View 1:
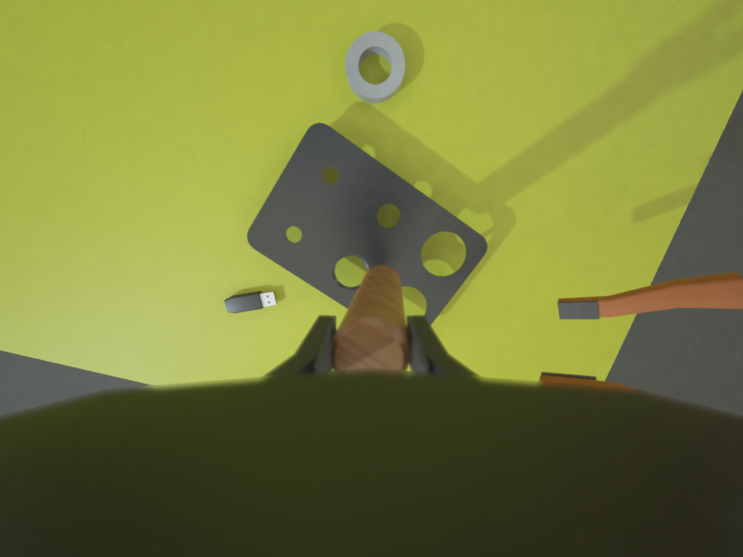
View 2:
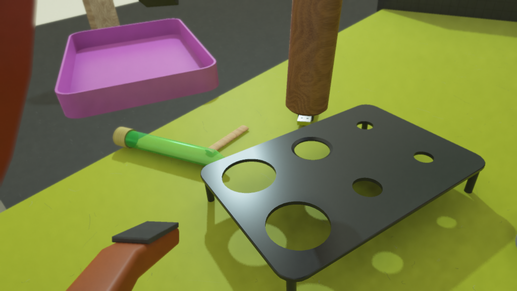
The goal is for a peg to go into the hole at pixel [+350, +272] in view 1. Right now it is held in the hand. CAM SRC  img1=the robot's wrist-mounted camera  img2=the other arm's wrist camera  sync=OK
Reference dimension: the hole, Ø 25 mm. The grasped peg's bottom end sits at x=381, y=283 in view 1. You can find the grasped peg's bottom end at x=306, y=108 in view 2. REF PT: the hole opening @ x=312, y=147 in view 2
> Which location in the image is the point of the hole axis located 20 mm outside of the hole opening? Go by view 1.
x=349, y=278
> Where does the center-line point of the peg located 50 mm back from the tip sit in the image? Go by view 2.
x=315, y=18
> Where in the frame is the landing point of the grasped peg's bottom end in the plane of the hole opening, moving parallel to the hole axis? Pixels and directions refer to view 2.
x=304, y=167
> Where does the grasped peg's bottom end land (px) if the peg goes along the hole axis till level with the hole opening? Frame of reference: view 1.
x=380, y=269
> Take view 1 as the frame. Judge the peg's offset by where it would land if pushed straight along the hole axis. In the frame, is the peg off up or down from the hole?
up
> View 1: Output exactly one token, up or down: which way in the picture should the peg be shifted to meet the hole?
down
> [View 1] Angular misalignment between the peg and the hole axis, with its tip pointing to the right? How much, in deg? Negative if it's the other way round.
3.6
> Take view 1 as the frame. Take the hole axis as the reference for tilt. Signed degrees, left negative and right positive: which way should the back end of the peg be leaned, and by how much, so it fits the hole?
+3.6°
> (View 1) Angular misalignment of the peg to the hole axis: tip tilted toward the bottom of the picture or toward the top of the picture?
Down
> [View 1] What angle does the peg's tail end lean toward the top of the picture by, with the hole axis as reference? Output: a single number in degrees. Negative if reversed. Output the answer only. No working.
3.3
